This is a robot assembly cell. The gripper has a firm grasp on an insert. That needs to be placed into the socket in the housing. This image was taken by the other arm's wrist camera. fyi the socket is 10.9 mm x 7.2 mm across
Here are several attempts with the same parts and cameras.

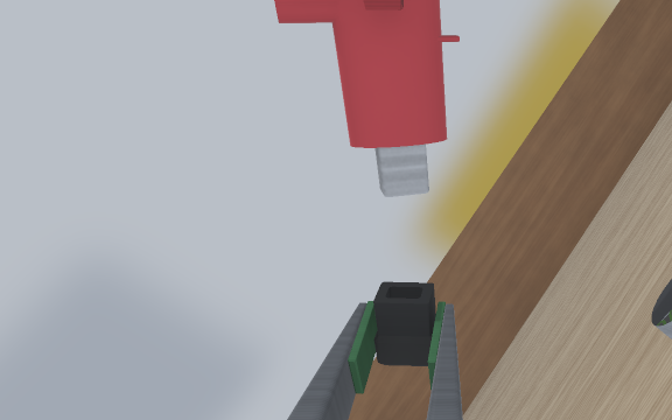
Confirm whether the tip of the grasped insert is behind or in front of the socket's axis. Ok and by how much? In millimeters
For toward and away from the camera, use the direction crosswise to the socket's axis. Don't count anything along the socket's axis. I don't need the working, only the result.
25.5 mm in front
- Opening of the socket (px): (404, 292)
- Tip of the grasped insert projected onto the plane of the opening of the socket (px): (418, 336)

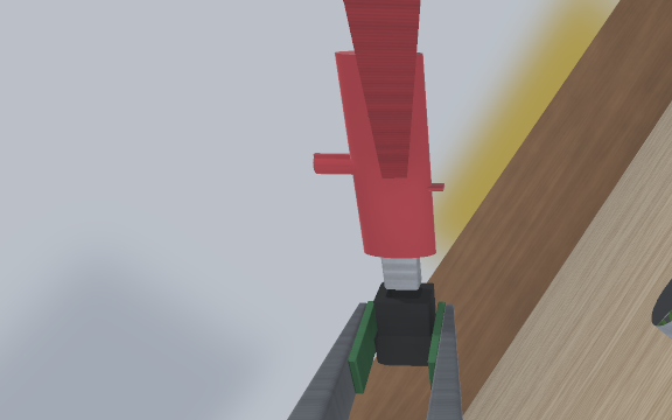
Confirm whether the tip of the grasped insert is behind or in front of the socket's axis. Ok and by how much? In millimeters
0.0 mm
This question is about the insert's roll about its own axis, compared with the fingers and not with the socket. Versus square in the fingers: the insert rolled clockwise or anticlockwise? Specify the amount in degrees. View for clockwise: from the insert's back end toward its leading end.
13 degrees clockwise
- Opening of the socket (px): (404, 292)
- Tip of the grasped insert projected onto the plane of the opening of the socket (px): (404, 292)

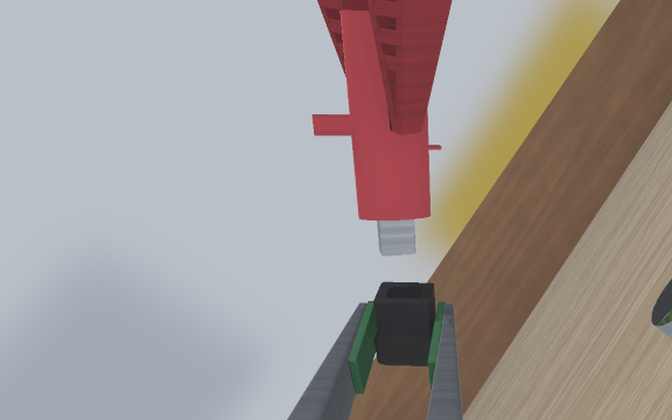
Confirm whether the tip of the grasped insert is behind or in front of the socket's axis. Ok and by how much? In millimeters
6.5 mm behind
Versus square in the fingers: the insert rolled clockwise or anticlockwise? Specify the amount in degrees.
21 degrees clockwise
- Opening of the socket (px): (404, 292)
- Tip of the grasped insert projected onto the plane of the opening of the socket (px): (400, 282)
